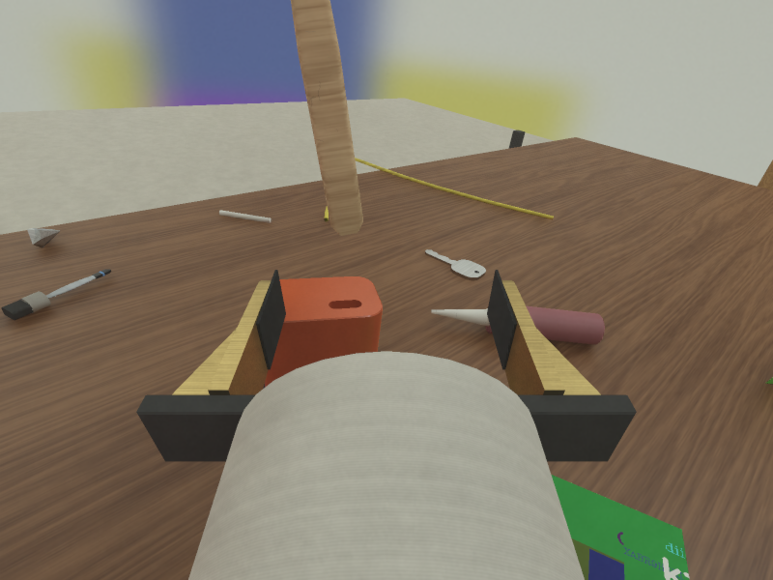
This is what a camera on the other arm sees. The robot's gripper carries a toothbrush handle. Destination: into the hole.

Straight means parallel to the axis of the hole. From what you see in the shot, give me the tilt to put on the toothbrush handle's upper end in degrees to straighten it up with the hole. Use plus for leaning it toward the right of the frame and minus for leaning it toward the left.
12°
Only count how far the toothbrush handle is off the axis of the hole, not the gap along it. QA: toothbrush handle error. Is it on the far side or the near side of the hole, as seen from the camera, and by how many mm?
Near side, 2 mm
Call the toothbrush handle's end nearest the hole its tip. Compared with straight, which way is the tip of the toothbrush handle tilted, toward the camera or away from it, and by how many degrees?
Away from the camera, 2°
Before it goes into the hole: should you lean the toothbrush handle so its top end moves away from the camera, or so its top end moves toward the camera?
away
